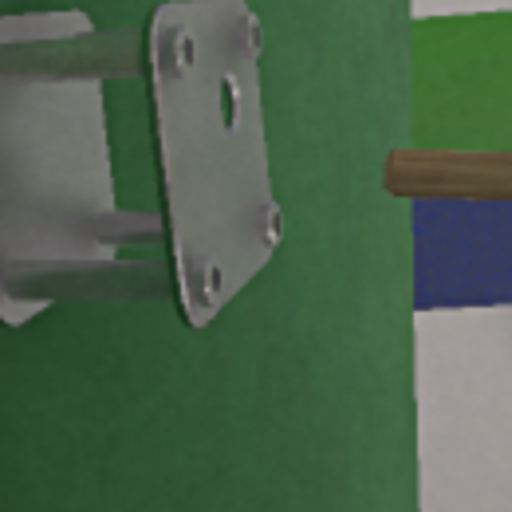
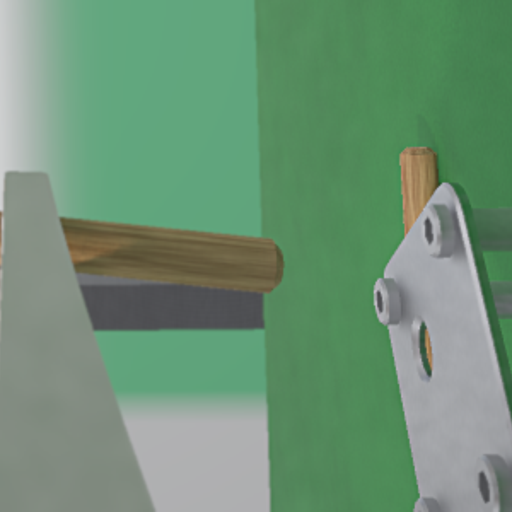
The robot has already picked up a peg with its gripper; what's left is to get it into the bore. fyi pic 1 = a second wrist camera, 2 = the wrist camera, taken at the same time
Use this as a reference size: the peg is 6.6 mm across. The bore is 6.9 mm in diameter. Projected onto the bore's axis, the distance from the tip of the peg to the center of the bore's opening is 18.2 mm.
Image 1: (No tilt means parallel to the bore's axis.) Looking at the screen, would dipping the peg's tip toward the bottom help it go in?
Yes
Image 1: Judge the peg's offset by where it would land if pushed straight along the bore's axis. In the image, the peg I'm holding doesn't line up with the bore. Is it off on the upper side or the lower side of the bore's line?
lower
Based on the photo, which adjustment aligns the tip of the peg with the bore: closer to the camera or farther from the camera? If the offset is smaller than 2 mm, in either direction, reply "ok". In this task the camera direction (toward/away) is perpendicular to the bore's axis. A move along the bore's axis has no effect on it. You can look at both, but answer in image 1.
Closer
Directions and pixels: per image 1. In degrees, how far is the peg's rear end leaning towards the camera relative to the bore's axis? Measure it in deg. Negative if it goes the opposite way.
-6
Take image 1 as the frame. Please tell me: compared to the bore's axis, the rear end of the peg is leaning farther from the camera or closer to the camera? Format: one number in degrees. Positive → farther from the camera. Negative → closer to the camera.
6
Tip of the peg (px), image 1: (385, 172)
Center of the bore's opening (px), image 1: (230, 103)
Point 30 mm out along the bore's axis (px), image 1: (460, 87)
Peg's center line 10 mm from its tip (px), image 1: (460, 175)
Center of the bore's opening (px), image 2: (421, 349)
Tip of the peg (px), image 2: (279, 266)
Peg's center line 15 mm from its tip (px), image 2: (155, 253)
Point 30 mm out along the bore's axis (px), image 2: (179, 350)
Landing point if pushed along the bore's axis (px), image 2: (433, 264)
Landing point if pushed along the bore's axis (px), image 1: (255, 180)
